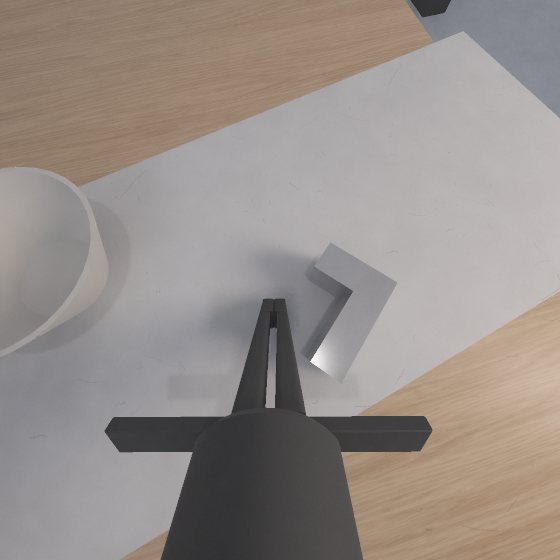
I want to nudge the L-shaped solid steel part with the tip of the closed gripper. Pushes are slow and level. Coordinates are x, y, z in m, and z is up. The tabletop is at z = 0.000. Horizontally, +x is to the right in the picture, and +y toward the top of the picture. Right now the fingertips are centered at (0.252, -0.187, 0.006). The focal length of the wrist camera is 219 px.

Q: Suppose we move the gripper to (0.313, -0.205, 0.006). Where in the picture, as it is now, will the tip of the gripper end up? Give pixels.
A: (356, 331)

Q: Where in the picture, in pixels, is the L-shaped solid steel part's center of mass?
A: (344, 307)

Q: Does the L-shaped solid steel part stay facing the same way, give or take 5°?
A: No.
